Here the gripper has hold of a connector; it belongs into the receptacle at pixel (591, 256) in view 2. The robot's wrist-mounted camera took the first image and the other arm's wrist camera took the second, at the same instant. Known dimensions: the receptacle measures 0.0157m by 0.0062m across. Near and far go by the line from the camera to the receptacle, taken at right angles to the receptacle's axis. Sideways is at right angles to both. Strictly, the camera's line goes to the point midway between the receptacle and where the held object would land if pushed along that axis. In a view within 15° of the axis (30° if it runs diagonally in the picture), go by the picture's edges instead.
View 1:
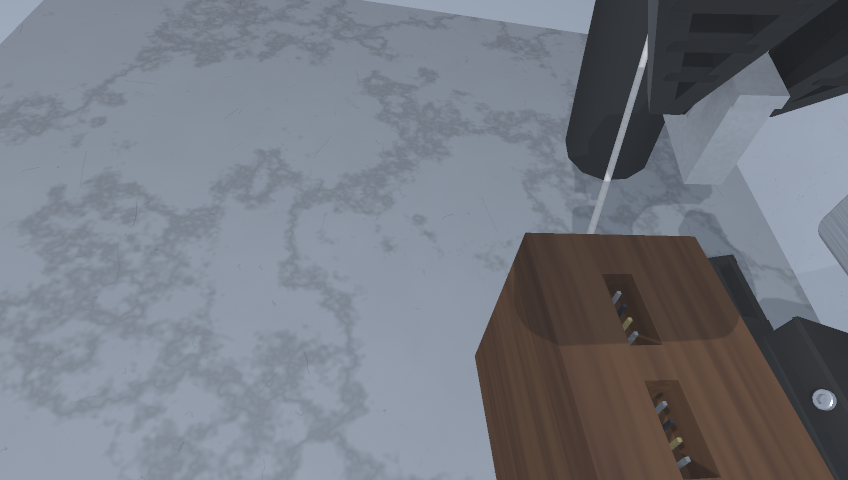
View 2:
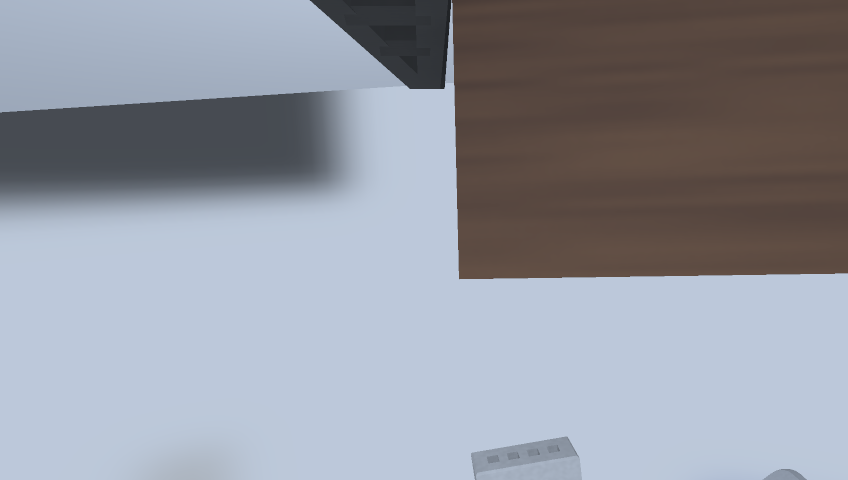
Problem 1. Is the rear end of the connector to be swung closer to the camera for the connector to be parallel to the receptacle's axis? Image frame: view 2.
Yes
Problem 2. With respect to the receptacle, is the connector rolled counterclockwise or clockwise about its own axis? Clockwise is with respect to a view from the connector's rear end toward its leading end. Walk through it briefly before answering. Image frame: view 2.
Across its leading end, its midline runs from (472,462) to (573,445)
Matched to the receptacle, that would run from (472,458) to (575,449)
So it's rolled about 8° clockwise
Answer: Clockwise
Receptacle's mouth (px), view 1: (630,307)
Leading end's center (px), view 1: (689,149)
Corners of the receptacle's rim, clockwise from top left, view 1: (601,273), (631,274), (662,344), (630,345)
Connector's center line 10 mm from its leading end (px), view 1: (718,98)
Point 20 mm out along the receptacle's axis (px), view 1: (684,235)
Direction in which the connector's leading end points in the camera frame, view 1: [0.00, 0.57, 0.82]
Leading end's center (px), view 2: (523,453)
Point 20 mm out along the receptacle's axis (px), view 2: (592,393)
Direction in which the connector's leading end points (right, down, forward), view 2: [-0.16, -0.97, -0.20]
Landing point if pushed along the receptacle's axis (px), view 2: (519,258)
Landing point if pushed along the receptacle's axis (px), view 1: (615,264)
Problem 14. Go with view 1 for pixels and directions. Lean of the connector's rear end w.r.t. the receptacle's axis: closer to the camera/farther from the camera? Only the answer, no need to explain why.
Closer
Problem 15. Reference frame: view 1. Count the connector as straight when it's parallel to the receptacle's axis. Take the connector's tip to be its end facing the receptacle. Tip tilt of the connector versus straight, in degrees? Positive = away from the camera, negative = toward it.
+11°
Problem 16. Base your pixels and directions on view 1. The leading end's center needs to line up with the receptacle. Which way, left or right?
Right
